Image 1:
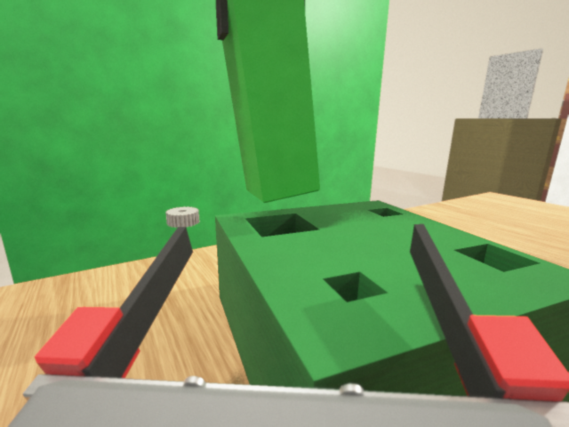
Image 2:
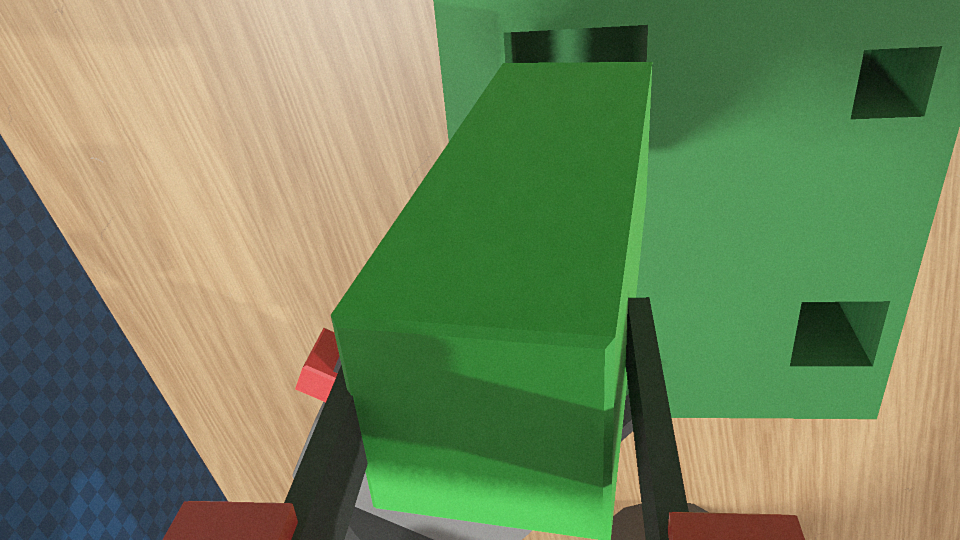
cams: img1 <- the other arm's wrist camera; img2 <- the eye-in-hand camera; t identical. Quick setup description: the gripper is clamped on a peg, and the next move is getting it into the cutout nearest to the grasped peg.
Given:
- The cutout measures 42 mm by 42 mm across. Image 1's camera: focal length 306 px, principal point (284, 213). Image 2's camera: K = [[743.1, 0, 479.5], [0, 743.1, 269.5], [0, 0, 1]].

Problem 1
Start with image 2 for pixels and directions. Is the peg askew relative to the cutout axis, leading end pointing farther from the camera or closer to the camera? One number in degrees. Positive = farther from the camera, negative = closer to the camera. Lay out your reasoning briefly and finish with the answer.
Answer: Leading end at (577, 131)
50 mm back along its center line: (549, 213)
If it were straight, that would be at (580, 217)
The difference has a component of 3.8 px closer to the camera
At about 3.9 px/mm, that's 3.8 / 3.9 = 1.0 mm
Its rear end leans asin(1.0 / 50) = 1° that way, so its leading end points farther from the camera
Answer: +1
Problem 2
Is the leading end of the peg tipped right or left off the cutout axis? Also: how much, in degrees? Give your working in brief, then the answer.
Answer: Leading end at (577, 131)
50 mm back along its center line: (549, 213)
If it were straight, that would be at (580, 217)
The difference has a component of 30.5 px left
At about 4.47 px/mm, that's 30.5 / 4.47 = 6.8 mm
Its rear end leans asin(6.8 / 50) = 8° that way, so its leading end points right
Answer: 8° right
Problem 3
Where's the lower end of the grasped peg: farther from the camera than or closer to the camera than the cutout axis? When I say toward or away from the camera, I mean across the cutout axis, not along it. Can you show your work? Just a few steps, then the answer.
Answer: Image 2: leading end at (577, 131), cutout at (575, 97)
Image 1: leading end at (281, 191), cutout at (280, 223)
Let g be the gap along the axis, d the offset away from image 2's camera, and s the offset to the right in image 2
s ≈ 0.0 mm
In image 2 it looks 9.2 mm out along the axis: 0.34 g + 0.94 d = 9.2
In image 1 it looks 22.5 mm out along the axis: 0.95 g - 0.29 d + 0.12 s = 22.5
Solving: g = 24.0 mm, d = 1.1 mm
Answer: Farther
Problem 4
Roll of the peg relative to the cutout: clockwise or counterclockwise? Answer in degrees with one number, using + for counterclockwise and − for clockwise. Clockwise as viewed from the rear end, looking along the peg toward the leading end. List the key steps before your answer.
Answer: Across its leading end, its midline runs from (512, 130) to (644, 132)
Matched to the cutout, that would run from (512, 130) to (644, 132)
So it's rolled about 0°
Answer: 0
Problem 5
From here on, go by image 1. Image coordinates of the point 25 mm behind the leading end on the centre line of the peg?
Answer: (277, 155)
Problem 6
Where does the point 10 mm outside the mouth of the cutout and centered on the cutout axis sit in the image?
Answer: (280, 210)
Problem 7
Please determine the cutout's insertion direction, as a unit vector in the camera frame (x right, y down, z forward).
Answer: [-0.01, 0.96, 0.28]
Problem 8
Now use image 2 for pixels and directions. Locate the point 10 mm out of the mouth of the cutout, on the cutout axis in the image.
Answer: (576, 109)
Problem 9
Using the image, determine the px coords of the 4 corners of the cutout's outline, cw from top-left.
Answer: (503, 32), (648, 24), (642, 158), (511, 162)
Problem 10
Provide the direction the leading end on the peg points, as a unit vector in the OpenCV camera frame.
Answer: [0.23, -0.53, 0.82]
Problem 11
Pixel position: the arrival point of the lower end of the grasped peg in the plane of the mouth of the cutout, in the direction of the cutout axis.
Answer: (575, 101)
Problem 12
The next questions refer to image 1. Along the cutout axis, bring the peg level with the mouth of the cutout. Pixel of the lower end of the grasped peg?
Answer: (281, 224)
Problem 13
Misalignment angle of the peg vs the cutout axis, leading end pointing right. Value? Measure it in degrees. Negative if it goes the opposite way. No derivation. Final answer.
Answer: +8
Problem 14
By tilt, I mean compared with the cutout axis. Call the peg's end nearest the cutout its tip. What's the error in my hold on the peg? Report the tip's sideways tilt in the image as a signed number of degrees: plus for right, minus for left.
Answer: 8°
